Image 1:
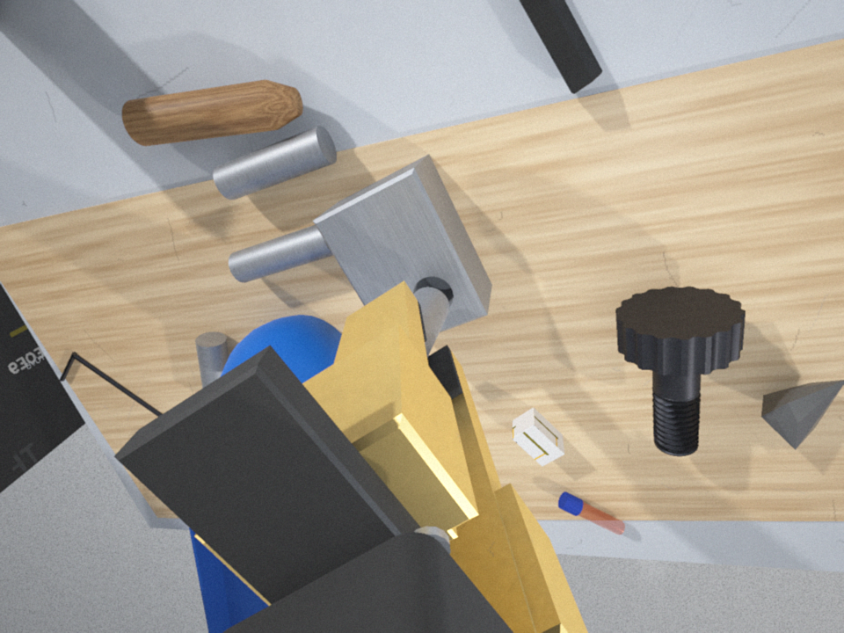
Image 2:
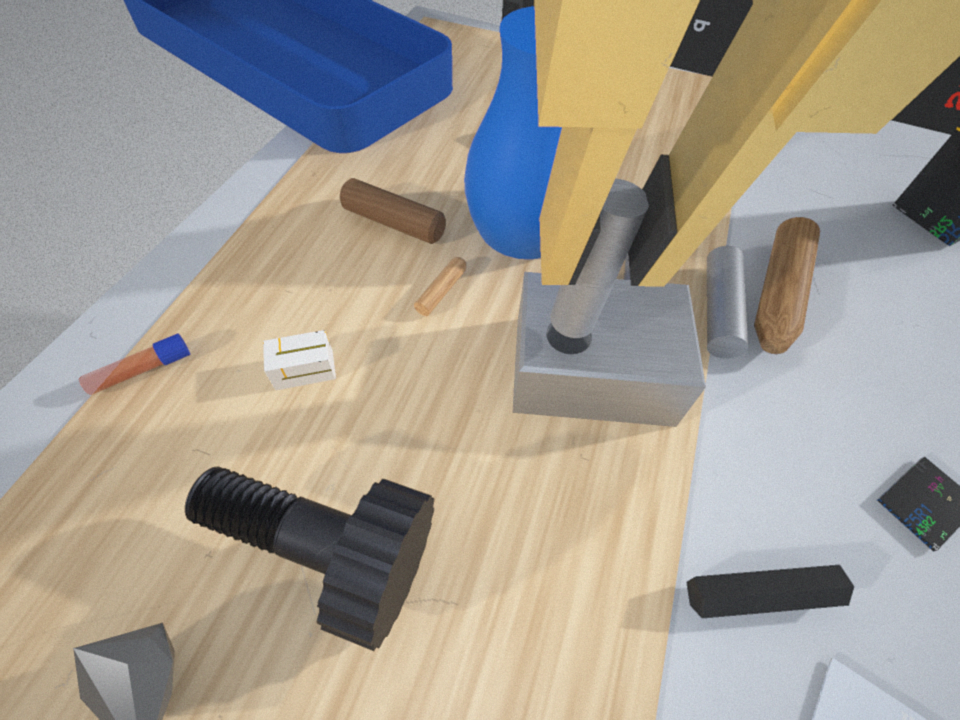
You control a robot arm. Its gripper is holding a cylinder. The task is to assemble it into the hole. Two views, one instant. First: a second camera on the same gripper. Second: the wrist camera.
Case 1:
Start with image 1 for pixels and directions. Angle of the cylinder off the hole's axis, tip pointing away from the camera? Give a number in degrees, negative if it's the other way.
2

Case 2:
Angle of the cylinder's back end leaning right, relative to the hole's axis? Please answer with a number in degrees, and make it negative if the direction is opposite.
-4

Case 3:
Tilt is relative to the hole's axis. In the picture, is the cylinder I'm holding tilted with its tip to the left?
No

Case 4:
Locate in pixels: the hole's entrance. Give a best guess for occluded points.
[433, 295]

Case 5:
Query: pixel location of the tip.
[429, 305]

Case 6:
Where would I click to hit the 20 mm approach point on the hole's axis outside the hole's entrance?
[424, 316]

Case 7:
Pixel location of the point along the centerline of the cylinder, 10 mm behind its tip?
[424, 315]

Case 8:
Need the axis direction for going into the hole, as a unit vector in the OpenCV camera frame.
[0.19, -0.47, 0.86]

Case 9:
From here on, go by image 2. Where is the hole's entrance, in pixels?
[569, 335]

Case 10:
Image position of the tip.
[572, 319]

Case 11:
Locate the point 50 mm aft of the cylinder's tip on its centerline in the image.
[613, 214]

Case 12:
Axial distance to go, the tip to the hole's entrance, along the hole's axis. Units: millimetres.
9.7 mm

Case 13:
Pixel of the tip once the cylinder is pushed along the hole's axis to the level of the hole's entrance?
[568, 335]

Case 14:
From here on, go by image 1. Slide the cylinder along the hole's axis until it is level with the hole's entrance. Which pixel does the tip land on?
[433, 296]
